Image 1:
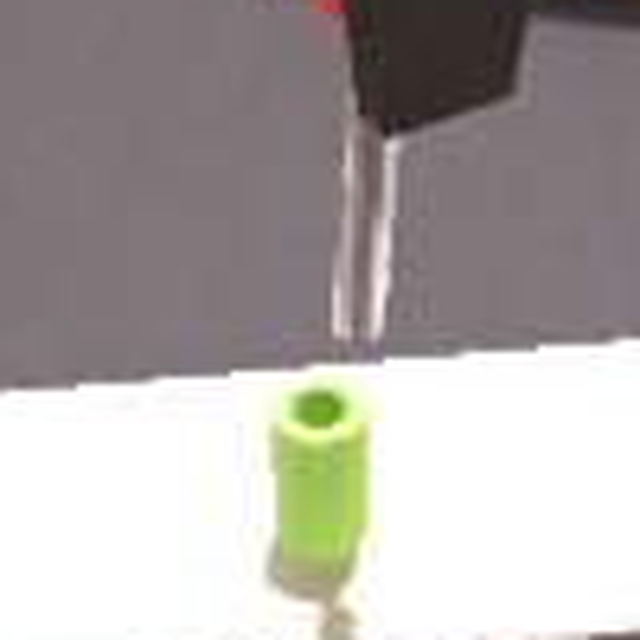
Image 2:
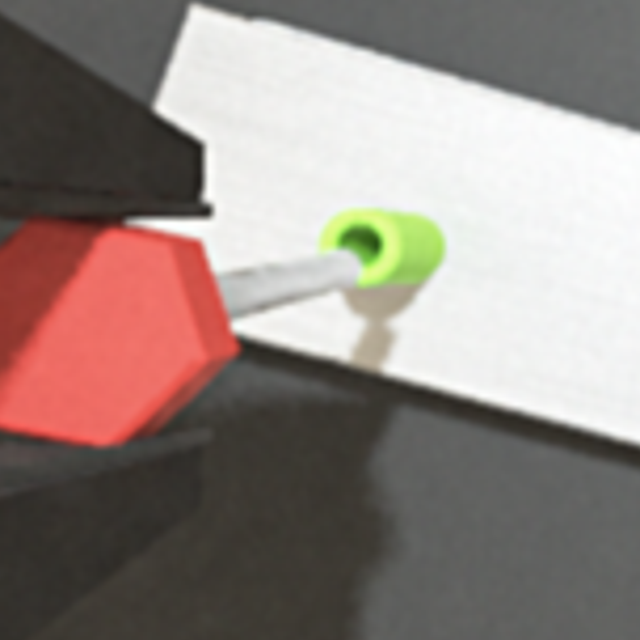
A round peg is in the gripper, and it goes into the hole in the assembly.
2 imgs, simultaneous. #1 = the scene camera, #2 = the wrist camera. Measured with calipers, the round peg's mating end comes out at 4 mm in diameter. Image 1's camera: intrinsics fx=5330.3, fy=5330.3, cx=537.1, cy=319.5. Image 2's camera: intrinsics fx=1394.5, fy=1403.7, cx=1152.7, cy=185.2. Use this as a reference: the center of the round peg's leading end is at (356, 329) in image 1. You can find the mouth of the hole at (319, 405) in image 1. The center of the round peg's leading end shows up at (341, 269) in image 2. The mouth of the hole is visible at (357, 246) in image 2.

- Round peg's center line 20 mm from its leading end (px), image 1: (372, 151)
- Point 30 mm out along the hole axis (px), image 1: (313, 121)
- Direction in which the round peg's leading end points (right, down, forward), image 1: [-0.08, 0.68, 0.73]
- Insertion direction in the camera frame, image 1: [-0.01, 0.73, 0.68]
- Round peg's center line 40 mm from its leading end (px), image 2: (110, 324)
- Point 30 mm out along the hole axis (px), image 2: (204, 240)
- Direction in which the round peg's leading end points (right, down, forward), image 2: [-0.18, -0.03, 0.98]
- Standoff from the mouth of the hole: 9.5 mm
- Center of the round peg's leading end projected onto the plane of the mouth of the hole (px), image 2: (380, 269)
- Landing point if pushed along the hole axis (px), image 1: (357, 416)
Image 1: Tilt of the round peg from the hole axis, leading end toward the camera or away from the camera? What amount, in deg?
Away, 4°
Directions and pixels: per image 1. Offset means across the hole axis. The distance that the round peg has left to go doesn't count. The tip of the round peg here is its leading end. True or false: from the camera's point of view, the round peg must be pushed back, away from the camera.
True
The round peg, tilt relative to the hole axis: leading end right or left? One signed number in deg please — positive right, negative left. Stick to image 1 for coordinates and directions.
-4
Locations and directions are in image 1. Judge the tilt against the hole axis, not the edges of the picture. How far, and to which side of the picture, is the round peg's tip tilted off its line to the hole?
4° to the left
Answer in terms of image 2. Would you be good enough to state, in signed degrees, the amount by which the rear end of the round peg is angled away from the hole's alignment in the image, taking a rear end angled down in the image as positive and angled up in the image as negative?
+5°
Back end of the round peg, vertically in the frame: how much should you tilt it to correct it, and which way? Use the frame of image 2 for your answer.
5°, up
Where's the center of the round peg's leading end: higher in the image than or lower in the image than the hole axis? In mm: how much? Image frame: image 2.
Lower, 2.4 mm
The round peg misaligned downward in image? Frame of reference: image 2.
Yes
